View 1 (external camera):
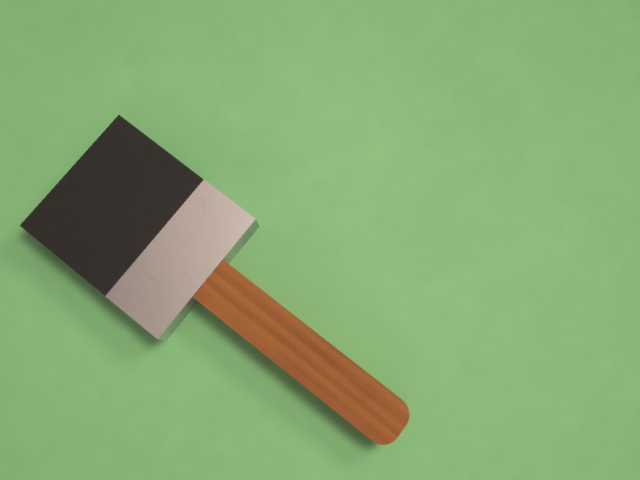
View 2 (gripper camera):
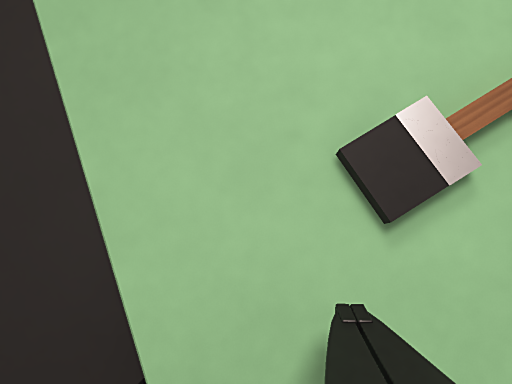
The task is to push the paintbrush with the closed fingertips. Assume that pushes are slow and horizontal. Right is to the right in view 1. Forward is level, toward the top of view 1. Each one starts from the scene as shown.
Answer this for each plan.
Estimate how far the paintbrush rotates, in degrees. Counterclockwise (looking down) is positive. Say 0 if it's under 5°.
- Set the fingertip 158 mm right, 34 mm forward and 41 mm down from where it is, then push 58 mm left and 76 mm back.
32
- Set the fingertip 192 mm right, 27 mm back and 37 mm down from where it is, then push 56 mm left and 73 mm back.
-39
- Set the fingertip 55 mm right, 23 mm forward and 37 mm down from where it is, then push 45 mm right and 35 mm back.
0
